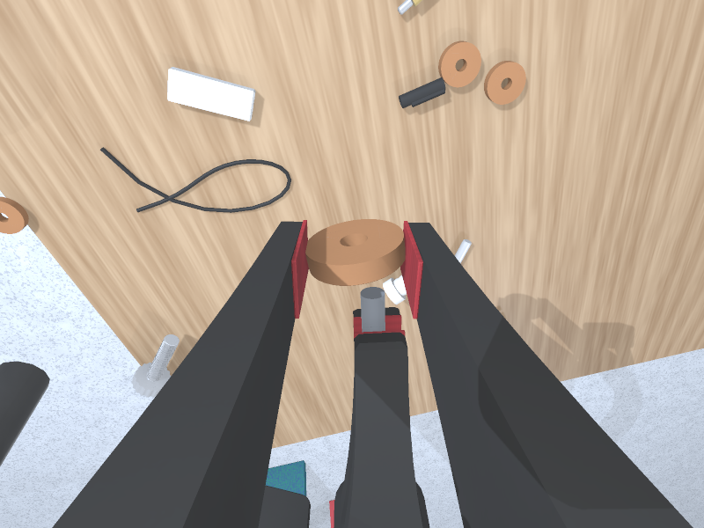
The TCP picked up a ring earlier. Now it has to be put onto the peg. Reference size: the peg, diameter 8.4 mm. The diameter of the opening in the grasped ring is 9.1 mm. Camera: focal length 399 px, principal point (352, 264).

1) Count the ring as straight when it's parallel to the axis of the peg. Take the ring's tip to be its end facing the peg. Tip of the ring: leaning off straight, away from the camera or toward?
Away
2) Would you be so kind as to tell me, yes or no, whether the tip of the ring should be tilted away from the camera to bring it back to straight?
No
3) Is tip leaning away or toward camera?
away
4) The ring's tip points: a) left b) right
b
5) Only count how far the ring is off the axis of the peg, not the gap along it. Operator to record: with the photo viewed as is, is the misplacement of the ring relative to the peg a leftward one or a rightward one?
Leftward
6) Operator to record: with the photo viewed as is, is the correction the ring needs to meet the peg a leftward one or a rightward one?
Rightward
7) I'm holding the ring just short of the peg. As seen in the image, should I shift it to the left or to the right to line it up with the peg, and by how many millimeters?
To the right, 4.8 mm
